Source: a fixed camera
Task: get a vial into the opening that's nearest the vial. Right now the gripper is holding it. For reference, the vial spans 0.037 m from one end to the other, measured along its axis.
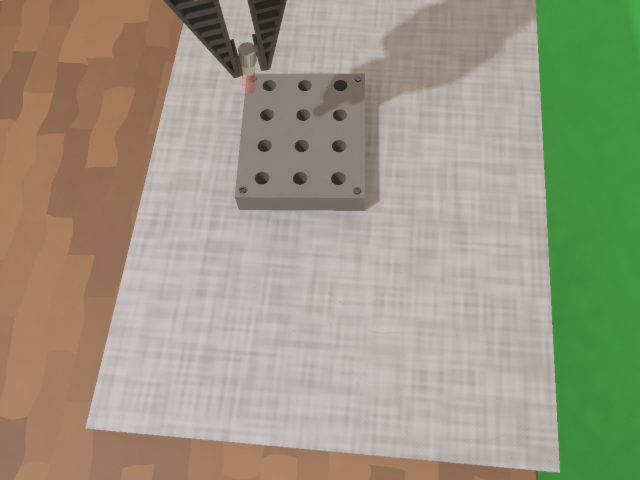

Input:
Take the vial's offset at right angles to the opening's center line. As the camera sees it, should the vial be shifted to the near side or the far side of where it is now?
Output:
the far side

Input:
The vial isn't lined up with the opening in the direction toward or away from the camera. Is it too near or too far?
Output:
Too near

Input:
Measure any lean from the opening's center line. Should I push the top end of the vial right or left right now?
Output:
Left

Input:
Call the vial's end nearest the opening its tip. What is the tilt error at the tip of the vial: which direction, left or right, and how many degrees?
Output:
Left, 6°

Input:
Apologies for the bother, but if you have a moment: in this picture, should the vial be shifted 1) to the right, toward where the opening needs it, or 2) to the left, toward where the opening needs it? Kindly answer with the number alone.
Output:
1
